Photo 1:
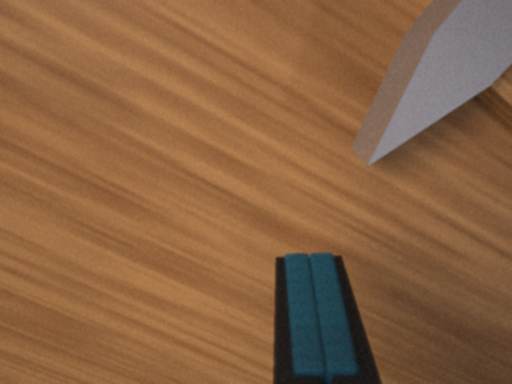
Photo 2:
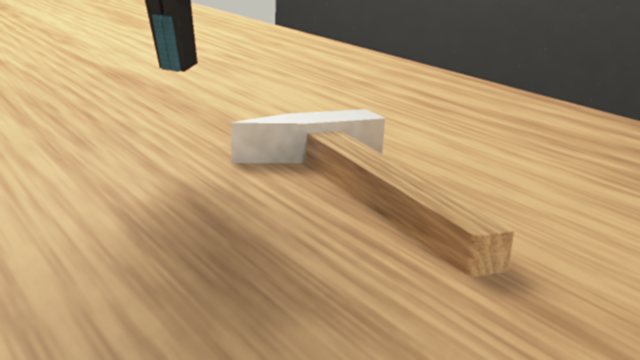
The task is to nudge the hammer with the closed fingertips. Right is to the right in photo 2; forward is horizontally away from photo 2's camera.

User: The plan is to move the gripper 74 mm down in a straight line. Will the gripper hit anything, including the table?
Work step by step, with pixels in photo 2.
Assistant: Path of the gripper's tip: [178, 65] to [179, 197]
Height above the table: 54 mm to -19 mm
After 53 mm, a finger hits the table at [169, 167].
Answer: Yes
